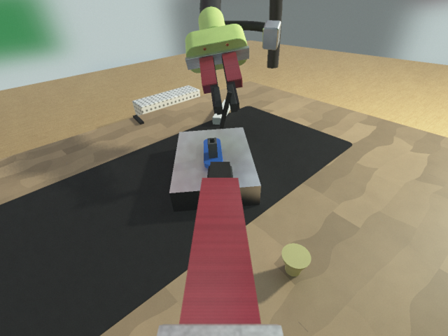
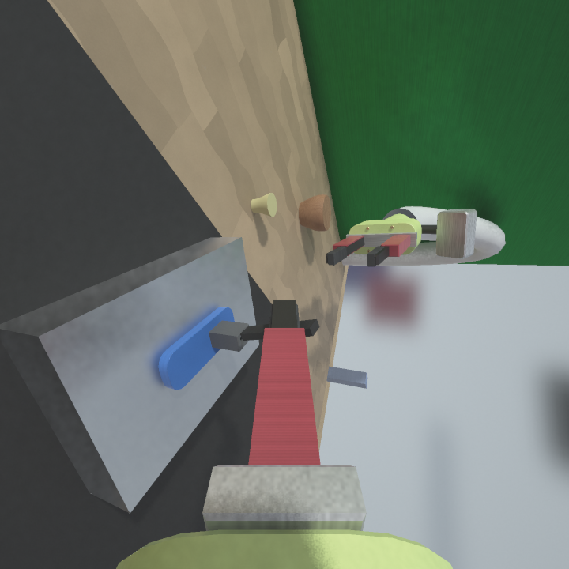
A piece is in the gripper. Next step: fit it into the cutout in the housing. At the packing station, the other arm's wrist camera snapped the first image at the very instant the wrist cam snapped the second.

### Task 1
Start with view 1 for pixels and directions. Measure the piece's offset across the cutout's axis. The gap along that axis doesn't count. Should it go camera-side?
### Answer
Yes.

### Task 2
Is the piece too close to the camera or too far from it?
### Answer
Too far

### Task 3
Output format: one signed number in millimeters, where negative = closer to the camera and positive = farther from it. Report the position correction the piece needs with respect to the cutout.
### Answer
-14.3

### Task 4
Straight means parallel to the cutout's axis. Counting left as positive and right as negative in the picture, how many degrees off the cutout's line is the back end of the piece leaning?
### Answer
-16°

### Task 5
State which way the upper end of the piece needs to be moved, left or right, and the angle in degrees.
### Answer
Left, 16 degrees

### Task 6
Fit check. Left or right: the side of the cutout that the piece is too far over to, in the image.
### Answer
Right

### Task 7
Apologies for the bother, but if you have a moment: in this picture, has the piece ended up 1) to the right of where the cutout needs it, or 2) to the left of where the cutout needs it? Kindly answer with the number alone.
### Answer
1

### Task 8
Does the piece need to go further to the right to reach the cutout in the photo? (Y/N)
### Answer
N

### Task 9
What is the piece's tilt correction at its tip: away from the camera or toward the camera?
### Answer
The tip needs 8° away from the camera.

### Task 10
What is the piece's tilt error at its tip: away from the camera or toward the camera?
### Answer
The tip is off by 8° toward the camera.

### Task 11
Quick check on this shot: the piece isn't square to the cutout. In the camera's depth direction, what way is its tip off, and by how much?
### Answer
Toward the camera, 8°
